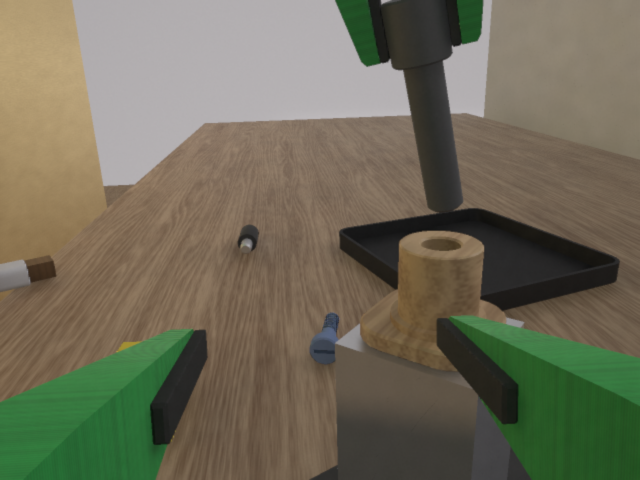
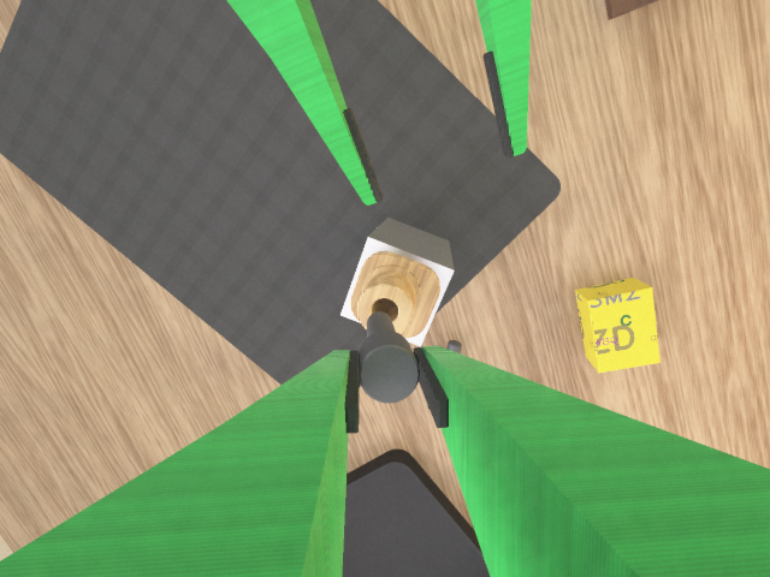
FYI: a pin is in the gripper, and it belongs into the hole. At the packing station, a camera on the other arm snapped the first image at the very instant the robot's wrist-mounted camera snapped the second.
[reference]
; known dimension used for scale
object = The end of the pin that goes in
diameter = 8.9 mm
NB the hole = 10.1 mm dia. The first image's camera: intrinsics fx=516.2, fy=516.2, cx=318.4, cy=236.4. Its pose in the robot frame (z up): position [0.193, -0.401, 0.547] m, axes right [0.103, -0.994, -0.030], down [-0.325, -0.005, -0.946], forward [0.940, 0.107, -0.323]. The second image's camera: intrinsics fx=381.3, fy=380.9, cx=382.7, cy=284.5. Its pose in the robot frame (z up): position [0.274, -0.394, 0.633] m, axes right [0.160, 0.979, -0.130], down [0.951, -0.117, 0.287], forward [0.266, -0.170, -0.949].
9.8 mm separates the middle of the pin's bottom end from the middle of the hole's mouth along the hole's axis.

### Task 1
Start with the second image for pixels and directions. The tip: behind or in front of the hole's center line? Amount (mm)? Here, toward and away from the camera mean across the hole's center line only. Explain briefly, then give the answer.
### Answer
The second image: tip at (379, 323), hole at (384, 311)
The first image: tip at (445, 205), hole at (440, 243)
Let g be the gap along the axis, d the offset away from the second image's camera, and s the offset to the right in the second image
s ≈ -0.4 mm
In the second image it looks 4.6 mm out along the axis: 0.37 g + 0.93 d = 4.6
In the first image it looks 9.5 mm out along the axis: 0.94 g + 0.31 d + 0.11 s = 9.5
Solving: g = 9.8 mm, d = 1.0 mm
So: behind, 1.0 mm
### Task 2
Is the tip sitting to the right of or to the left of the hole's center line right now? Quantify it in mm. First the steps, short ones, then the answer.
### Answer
Tip at (379, 323), hole at (384, 311)
Gap along the axis ≈ 9.8 mm
Pushed straight in, it lands at (382, 313)
Its miss has a component of 1.0 px to the left
Scale that way ≈ 2.69 px/mm
Offset = 1.0 / 2.69 = 0.4 mm
So: left, 0.4 mm
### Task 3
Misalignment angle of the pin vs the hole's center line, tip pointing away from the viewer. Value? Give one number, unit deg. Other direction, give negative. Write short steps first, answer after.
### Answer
Tip at (379, 323)
30 mm back along its center line: (384, 348)
If it were straight, that would be at (363, 365)
The difference has a component of 21.1 px toward the viewer
At about 3.28 px/mm, that's 21.1 / 3.28 = 6.4 mm
Its back end leans asin(6.4 / 30) = 12° that way, so its tip points away from the viewer
So: 12
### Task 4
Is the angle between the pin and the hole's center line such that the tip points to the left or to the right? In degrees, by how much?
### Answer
left, 7°
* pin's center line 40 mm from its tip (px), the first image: (419, 42)
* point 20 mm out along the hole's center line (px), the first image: (444, 166)
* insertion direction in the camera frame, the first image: [0.03, 0.95, 0.32]
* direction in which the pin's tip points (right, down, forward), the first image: [0.25, 0.87, 0.42]
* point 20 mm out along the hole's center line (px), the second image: (376, 333)
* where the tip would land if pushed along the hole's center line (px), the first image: (443, 242)
